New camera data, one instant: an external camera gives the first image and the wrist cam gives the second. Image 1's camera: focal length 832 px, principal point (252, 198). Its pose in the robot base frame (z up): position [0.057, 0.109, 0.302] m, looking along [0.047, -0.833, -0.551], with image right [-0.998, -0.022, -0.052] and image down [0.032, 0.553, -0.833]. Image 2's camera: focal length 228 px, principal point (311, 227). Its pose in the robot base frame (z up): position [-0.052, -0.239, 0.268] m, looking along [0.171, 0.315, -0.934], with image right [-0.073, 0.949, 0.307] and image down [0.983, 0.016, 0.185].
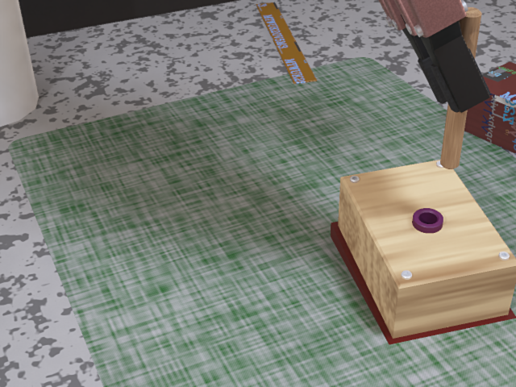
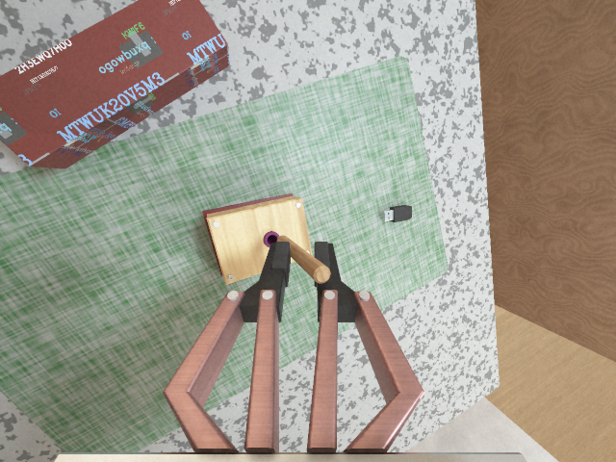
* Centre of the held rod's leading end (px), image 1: (449, 165)
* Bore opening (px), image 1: (428, 217)
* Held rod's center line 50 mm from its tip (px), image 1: (463, 63)
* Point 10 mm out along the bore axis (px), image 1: (430, 200)
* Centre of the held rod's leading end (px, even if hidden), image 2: (282, 240)
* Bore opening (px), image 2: (272, 240)
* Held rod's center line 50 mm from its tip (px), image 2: (305, 260)
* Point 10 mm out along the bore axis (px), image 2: (275, 242)
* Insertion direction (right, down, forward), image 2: [-0.41, -0.16, 0.90]
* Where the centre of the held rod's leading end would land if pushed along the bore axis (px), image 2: (272, 233)
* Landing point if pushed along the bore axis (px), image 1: (441, 216)
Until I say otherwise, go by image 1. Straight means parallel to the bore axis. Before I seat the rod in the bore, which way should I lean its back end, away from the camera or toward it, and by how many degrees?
Toward the camera, by 2.8 degrees.
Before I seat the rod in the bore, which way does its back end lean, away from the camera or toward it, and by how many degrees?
Away from the camera, by 2.8 degrees.
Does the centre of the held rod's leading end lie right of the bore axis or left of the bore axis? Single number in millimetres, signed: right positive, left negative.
+5.8
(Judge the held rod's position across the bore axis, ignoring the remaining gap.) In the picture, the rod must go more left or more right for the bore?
More left
